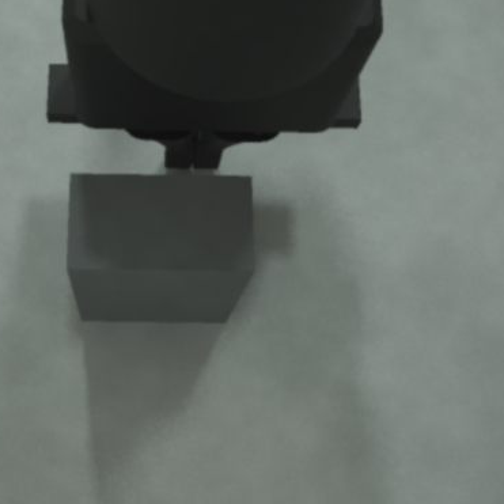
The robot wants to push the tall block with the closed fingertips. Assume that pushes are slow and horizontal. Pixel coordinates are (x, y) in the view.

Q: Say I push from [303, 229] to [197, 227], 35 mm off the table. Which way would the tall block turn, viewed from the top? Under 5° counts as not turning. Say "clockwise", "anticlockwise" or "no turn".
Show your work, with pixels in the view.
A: In the view, it goes mostly left.
The center of mass is at [156, 256].
The push's line passes above the center of mass.
Pushing left, above the center of mass, turns it counterclockwise.
Answer: anticlockwise
